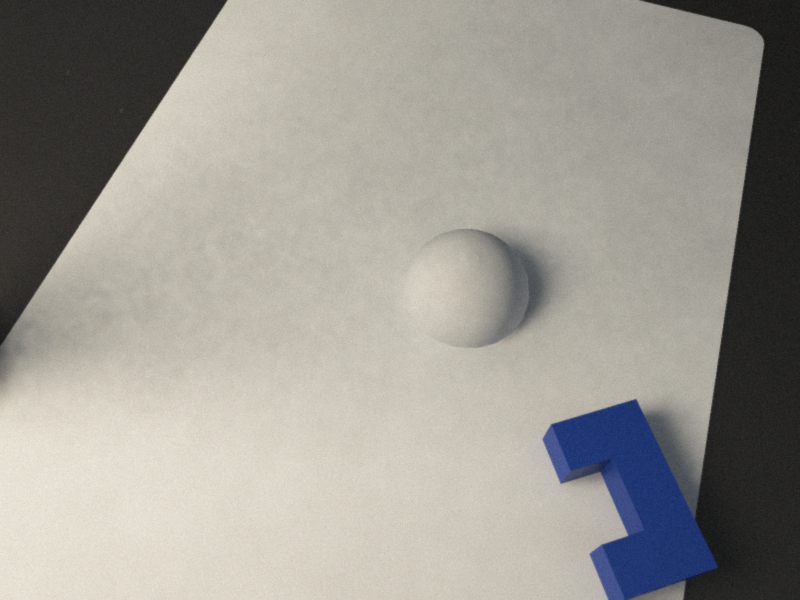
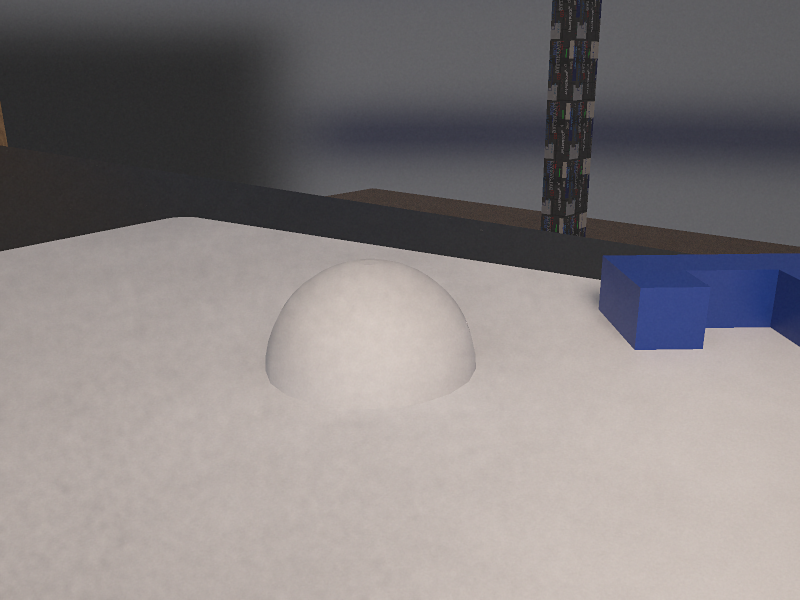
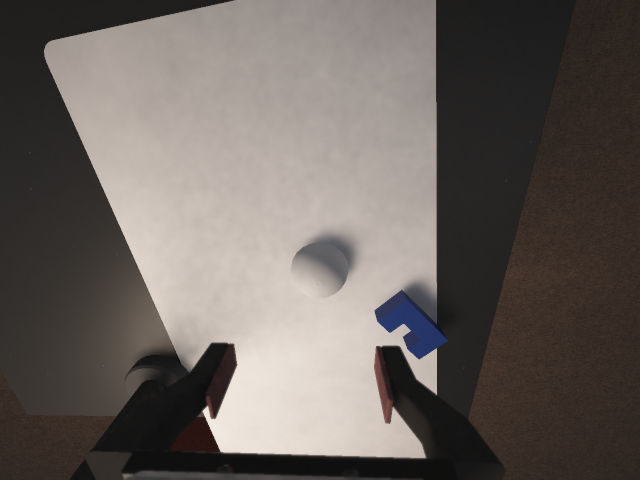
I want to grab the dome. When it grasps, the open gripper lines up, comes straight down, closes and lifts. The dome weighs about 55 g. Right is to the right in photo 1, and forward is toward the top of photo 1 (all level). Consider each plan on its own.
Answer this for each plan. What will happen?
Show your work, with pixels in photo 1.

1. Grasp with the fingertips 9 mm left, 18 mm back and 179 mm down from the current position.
Open fingertips: (439, 209) and (545, 255)
Their height above the table: 15 mm
Way in: clear.
The fingers overlap it by 8 mm from their tips.
They only catch its edge, so the first finger pushes it aside.
Answer: A finger catches its edge, and pushes it aside.

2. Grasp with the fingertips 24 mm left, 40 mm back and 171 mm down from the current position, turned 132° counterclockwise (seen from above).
Open fingertips: (451, 208) and (486, 308)
Their height above the table: 23 mm
Way in: a finger hits the dome at (478, 310).
Answer: A finger hits the dome on the way in.
